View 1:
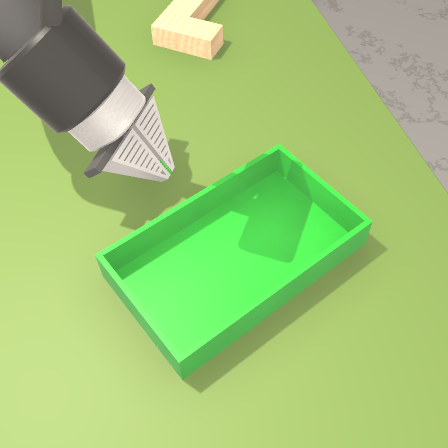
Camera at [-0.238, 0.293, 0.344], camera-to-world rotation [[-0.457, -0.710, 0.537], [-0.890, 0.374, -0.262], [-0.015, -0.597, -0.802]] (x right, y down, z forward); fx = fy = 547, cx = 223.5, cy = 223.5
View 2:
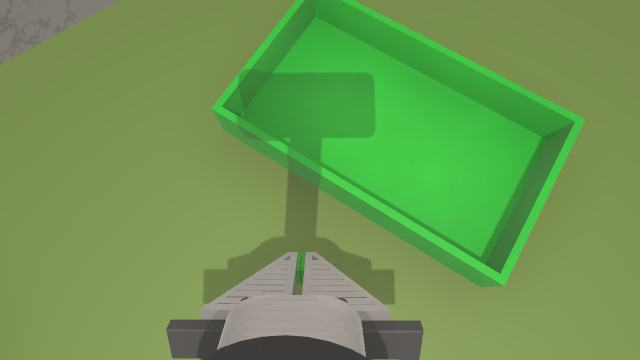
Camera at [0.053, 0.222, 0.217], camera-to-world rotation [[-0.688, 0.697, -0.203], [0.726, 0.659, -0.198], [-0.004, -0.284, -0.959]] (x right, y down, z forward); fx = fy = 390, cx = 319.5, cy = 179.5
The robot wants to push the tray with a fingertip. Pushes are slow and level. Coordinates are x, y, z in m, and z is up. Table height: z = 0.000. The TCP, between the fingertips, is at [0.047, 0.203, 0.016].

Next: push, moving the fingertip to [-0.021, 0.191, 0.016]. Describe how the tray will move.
It slides along with almost no turn.

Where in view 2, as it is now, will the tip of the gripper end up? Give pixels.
[373, 153]

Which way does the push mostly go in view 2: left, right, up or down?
up

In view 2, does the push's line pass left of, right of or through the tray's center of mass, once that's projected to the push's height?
Through it
